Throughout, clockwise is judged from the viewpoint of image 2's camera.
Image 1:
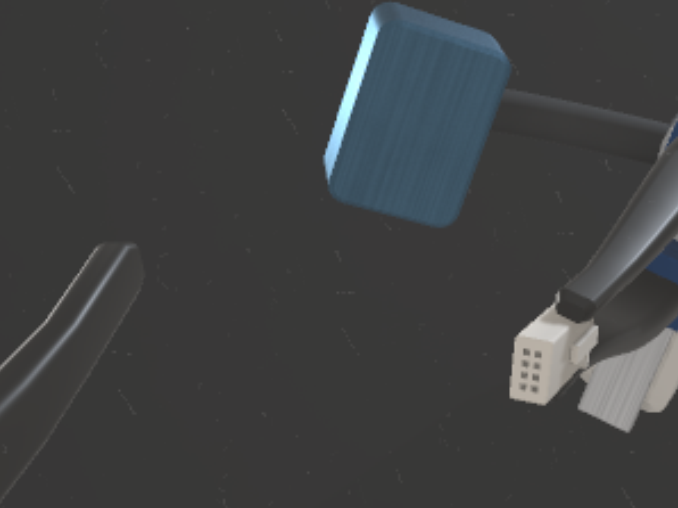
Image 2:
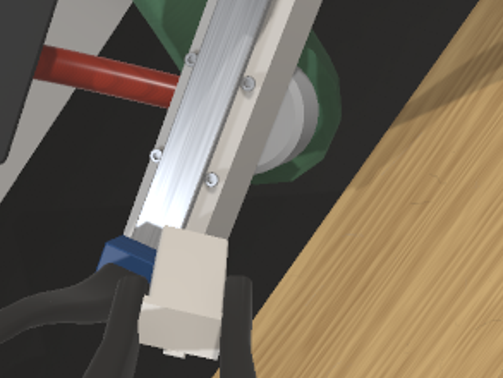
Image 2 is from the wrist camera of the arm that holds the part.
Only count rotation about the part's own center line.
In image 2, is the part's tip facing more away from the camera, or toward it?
Away
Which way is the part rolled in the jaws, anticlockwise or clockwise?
Clockwise
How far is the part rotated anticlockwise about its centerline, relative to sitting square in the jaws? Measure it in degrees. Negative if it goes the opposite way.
-15
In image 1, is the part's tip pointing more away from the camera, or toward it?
Toward
